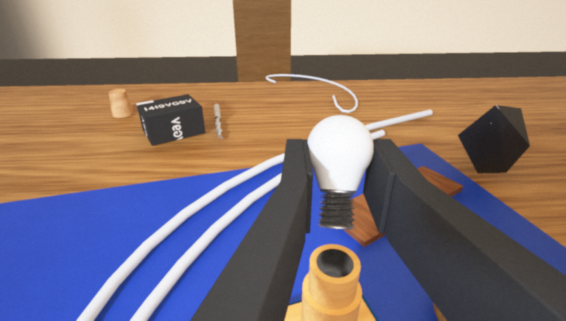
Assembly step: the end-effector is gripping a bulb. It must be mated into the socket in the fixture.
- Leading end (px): (336, 226)
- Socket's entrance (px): (334, 262)
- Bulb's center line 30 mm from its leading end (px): (340, 134)
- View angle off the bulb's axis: 83.0°
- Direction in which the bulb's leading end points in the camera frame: [-0.06, 1.00, -0.07]
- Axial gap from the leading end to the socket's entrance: 13.1 mm
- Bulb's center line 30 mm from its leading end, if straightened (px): (345, 144)
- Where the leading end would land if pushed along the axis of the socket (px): (332, 255)
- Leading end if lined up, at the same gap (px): (338, 233)
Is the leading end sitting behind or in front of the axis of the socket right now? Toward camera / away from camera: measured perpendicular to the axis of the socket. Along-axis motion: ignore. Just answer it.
Behind
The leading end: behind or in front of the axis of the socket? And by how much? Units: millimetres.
Behind, 2.8 mm
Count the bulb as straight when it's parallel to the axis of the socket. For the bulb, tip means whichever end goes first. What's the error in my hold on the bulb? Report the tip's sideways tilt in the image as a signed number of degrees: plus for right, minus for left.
4.0°
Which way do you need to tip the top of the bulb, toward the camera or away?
toward
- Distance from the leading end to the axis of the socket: 2.9 mm
